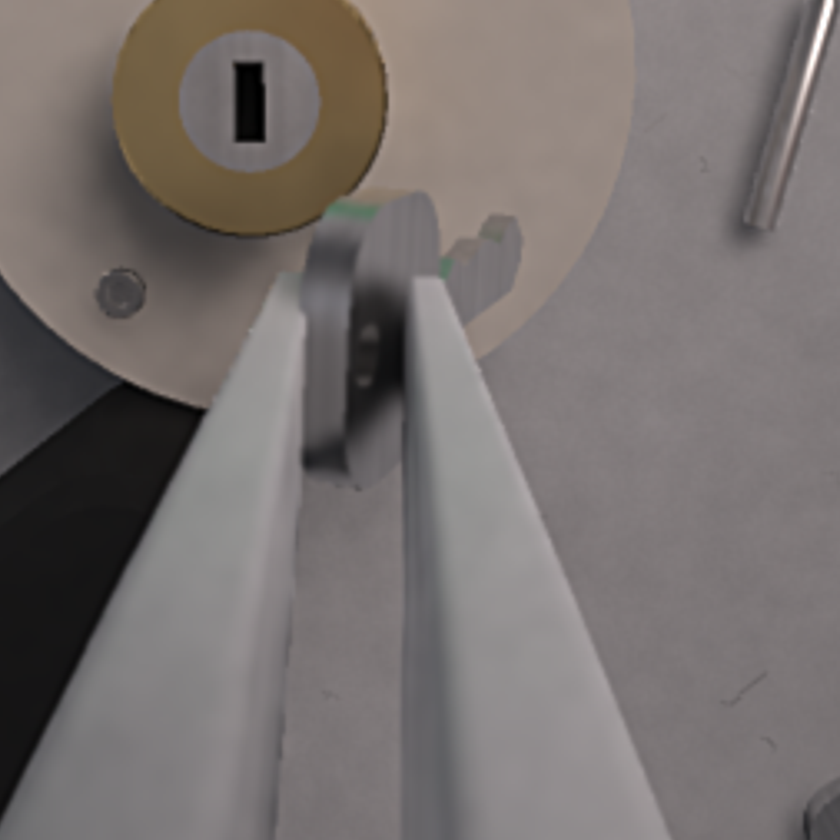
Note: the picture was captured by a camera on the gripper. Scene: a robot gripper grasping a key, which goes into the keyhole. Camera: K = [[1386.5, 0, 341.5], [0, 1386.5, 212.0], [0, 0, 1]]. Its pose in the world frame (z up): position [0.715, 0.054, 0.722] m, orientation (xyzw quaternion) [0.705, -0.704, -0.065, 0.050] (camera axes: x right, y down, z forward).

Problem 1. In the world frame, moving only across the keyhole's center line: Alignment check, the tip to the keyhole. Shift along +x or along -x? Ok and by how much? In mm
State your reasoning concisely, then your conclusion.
Move right ≈ -23.3 mm, along [0.00, -1.00, 0.00]
Move down in the image ≈ -12.7 mm, along [-1.00, 0.00, 0.00]
x: -23.3 × 0.0 + -12.7 × -1.0 = 12.7 mm
So: +x, 12.7 mm
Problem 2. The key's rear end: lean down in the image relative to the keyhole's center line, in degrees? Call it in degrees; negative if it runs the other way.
-1
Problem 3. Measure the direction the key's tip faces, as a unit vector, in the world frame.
[-0.02, -0.34, -0.94]
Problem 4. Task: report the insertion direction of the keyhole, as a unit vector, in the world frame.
[0.00, 0.00, -1.00]
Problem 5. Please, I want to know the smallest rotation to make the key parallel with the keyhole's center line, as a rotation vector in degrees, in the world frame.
[20, -1, 0]
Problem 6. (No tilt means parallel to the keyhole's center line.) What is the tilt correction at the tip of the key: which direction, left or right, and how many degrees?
Left, 20°
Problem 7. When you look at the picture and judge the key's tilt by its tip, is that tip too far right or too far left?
The tip is too far right.
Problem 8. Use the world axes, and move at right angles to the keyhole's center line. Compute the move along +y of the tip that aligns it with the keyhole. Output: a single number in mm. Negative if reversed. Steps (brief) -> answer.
Move right ≈ -23.3 mm, along [0.00, -1.00, 0.00]
Move down in the image ≈ -12.7 mm, along [-1.00, 0.00, 0.00]
y: -23.3 × -1.0 + -12.7 × 0.0 = 23.3 mm
So: 23.3
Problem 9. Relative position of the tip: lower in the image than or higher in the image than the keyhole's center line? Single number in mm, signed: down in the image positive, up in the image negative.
12.7
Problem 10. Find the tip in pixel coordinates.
(510, 246)
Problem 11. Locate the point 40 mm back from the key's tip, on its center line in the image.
(350, 347)
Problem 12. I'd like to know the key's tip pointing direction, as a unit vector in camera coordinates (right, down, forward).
[0.36, -0.13, 0.92]
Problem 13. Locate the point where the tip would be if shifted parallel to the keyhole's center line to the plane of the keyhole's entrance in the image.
(508, 242)
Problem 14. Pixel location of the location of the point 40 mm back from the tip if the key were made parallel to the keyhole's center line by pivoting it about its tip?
(575, 369)
